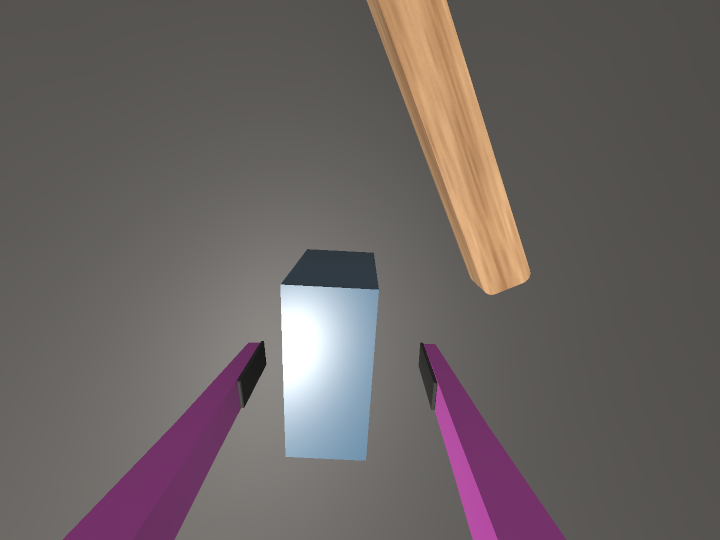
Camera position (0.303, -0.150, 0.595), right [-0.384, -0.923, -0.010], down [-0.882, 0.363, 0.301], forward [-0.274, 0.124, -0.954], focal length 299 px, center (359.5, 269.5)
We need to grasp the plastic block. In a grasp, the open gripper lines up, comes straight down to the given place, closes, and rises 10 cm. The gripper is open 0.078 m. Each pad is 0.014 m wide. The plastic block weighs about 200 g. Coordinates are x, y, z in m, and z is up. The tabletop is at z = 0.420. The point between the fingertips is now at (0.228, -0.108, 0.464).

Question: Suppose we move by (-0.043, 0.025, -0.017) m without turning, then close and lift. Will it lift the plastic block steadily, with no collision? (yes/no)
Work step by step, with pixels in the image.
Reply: Open fingertips: (271, 407) and (399, 409)
Their height above the table: 0.027 m
Way in: clear.
The fingers overlap it by 0.035 m from their tips.
Width at the pads: 0.040 m
Once gripped, the pads press on it head-on.
Weight: about 200 g
Center of mass: (333, 345), 0.045 m horizontally from the middle of where it's gripped
The pads can hold that.
Answer: yes

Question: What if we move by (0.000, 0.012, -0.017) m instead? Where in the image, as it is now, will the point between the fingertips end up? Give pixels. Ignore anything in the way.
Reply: (324, 343)

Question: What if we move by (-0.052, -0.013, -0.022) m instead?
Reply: (397, 394)

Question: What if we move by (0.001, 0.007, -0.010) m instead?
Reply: (331, 345)

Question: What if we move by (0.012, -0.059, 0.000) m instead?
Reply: (447, 292)

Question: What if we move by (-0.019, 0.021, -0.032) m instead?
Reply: (326, 359)
